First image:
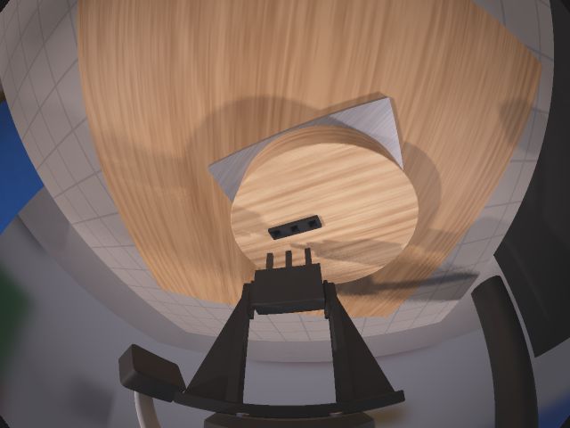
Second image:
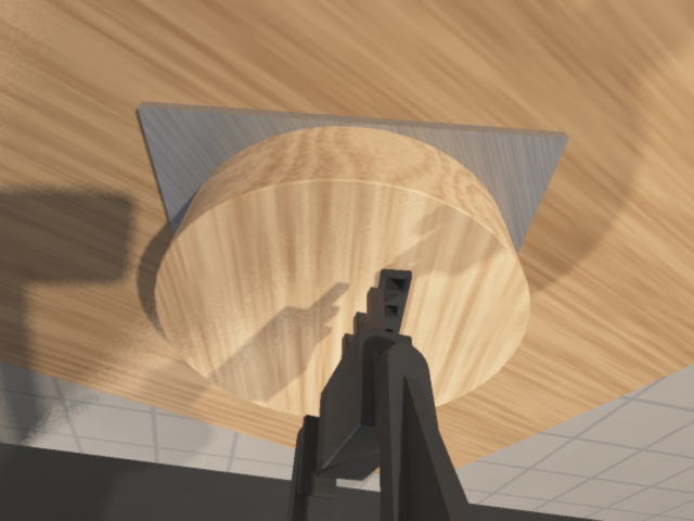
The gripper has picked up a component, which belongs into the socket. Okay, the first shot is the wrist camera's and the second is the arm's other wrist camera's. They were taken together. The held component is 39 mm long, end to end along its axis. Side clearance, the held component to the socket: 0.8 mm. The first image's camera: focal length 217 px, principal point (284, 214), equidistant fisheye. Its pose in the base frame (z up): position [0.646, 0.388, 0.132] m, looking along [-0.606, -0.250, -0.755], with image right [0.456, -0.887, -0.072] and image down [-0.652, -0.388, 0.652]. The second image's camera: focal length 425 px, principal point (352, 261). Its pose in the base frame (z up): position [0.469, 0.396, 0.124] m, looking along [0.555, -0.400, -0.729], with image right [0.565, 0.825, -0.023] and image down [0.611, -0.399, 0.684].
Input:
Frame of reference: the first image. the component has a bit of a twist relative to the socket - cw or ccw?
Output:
cw
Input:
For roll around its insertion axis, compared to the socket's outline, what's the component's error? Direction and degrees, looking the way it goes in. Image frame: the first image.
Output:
Clockwise 14°
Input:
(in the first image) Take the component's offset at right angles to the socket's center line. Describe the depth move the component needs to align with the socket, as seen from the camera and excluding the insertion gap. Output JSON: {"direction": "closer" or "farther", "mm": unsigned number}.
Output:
{"direction": "closer", "mm": 12.2}
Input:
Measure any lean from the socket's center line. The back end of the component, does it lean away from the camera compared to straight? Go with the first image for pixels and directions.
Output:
No
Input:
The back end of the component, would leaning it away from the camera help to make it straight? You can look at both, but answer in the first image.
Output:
Yes
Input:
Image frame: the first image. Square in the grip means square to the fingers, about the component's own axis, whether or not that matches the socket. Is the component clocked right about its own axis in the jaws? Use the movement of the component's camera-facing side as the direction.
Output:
No
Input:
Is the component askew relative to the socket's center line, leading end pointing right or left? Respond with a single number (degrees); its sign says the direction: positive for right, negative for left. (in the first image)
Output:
-4
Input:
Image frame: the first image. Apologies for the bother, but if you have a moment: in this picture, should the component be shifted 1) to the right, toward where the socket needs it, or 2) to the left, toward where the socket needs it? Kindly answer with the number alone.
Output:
1
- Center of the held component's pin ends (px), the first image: (288, 252)
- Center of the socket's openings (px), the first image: (294, 229)
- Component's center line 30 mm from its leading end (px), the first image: (289, 293)
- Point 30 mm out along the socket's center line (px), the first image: (292, 269)
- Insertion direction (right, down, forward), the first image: [0.07, -0.65, 0.75]
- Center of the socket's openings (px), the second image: (389, 312)
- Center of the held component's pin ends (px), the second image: (360, 315)
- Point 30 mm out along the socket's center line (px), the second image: (394, 398)
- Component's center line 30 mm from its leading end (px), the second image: (361, 417)
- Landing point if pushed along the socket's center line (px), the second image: (361, 294)
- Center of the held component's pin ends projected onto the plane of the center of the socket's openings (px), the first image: (289, 242)
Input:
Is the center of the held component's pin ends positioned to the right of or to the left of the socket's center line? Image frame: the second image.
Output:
Left
